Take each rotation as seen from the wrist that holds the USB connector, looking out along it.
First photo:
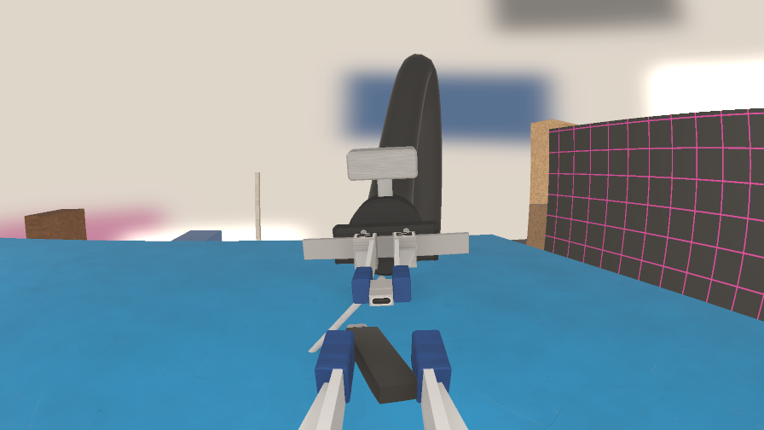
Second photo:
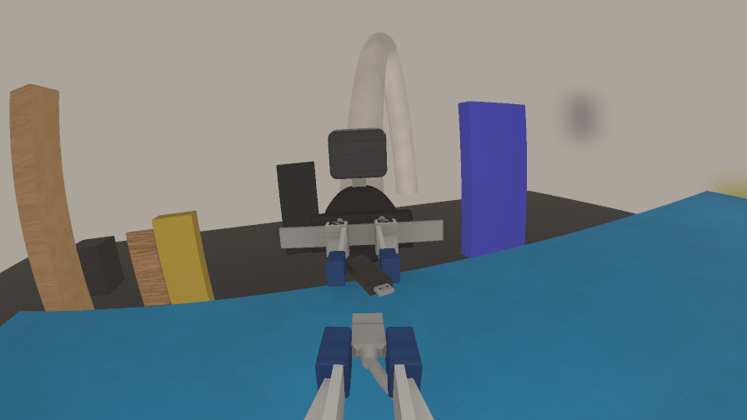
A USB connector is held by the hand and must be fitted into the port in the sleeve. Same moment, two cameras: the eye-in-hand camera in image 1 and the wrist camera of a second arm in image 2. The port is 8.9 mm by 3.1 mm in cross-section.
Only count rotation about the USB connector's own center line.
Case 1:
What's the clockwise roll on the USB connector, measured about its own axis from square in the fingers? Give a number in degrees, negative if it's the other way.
6
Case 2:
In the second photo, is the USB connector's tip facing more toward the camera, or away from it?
toward
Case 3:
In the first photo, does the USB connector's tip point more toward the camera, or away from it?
away
